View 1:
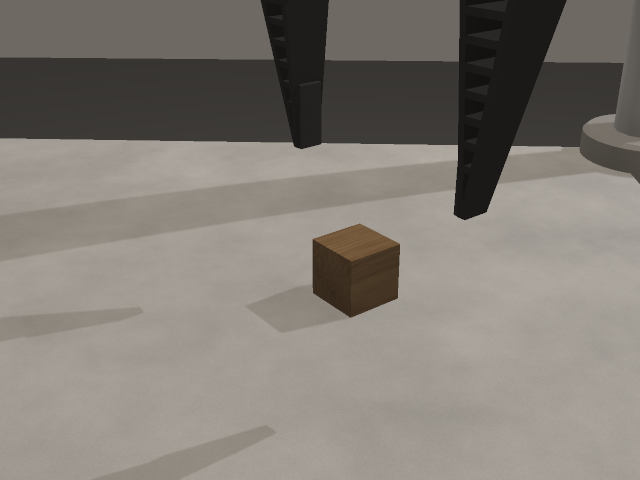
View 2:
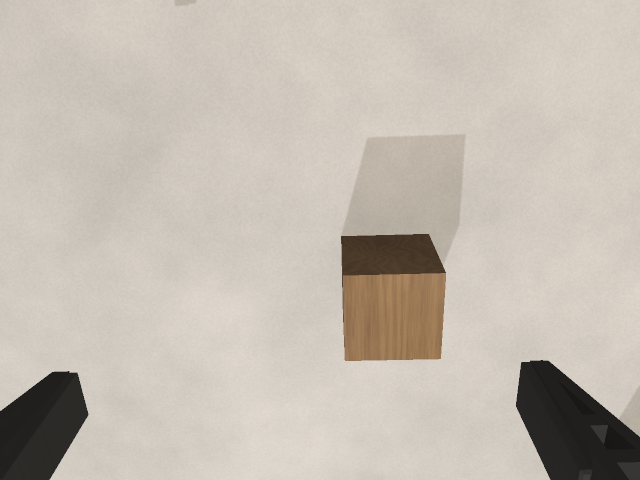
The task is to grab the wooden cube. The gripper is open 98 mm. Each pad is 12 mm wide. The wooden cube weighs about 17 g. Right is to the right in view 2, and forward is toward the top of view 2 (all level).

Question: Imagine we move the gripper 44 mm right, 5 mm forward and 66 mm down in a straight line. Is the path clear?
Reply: Yes.
